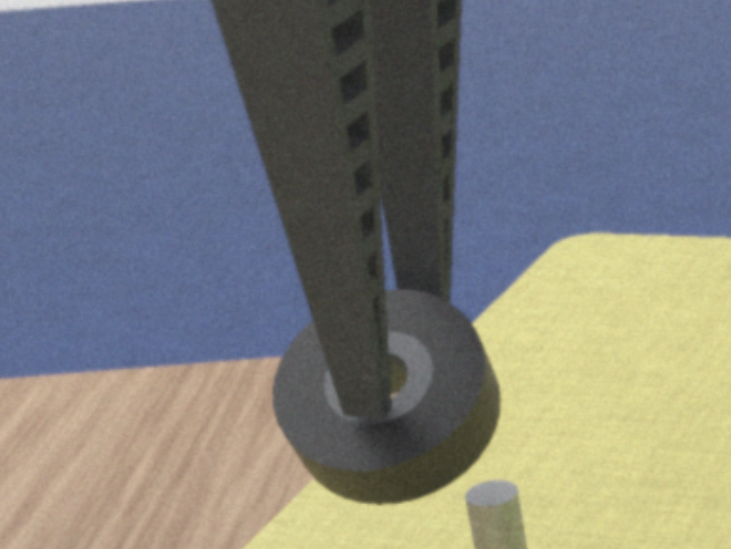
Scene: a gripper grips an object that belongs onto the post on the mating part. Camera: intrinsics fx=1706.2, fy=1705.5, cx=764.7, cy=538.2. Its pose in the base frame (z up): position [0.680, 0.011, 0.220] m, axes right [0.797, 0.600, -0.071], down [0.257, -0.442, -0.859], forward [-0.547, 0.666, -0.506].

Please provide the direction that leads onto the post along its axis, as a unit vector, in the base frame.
[0.00, 0.00, -1.00]
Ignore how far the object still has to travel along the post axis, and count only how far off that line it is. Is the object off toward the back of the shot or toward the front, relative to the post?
Toward the back
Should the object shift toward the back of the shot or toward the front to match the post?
Toward the front
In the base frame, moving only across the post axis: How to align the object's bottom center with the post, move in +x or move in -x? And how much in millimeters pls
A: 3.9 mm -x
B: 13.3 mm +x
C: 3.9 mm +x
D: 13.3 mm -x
B
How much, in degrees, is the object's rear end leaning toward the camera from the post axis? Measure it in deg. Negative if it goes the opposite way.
+29
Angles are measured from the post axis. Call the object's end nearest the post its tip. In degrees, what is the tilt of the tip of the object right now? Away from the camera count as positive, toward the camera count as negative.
+29°
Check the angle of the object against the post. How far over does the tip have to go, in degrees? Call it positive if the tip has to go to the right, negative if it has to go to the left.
-9°
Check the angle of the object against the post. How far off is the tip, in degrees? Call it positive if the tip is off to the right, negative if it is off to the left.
+9°
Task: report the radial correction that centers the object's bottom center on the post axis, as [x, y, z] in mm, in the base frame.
[13.3, 5.6, 0.0]
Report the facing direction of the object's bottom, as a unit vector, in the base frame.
[-0.27, 0.43, -0.86]
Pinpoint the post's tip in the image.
x=491, y=492
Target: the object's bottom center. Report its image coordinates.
x=399, y=416
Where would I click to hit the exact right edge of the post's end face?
x=517, y=488
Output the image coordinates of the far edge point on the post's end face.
x=488, y=480
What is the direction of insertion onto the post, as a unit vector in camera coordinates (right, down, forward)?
[0.07, 0.86, 0.51]
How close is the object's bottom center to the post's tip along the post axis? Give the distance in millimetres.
13.8 mm
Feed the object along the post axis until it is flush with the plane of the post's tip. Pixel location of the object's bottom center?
x=413, y=487
